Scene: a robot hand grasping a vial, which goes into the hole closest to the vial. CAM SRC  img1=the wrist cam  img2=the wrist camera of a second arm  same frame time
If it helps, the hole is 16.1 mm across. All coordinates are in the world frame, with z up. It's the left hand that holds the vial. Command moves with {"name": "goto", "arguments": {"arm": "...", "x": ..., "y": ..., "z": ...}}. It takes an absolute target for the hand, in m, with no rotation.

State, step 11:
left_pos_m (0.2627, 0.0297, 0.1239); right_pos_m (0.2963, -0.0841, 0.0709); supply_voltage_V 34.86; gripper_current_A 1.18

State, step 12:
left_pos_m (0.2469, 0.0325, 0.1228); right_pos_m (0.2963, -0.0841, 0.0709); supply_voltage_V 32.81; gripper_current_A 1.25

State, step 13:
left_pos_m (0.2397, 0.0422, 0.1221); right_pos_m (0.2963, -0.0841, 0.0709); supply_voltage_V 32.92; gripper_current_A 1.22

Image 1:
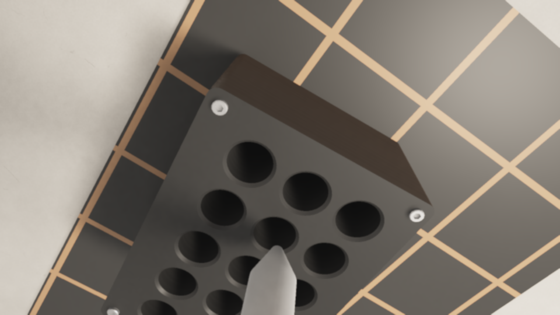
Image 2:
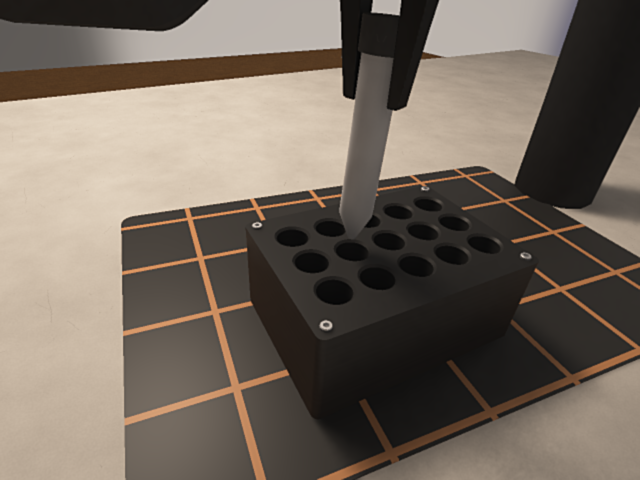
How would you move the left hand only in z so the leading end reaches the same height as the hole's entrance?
{"name": "goto", "arguments": {"arm": "left", "x": 0.2397, "y": 0.0422, "z": 0.1156}}
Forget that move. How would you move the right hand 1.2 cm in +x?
{"name": "goto", "arguments": {"arm": "right", "x": 0.3083, "y": -0.0841, "z": 0.0709}}
